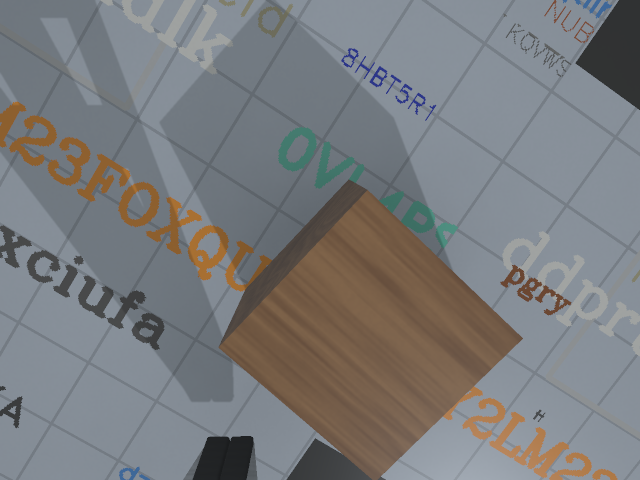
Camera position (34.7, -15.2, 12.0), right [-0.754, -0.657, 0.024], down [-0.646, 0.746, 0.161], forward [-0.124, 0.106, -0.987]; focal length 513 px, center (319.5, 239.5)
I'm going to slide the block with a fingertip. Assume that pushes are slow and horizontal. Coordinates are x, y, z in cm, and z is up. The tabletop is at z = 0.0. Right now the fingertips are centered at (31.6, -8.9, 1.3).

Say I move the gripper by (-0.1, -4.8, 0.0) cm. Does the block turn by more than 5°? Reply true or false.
true

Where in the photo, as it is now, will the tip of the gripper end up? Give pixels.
(375, 306)
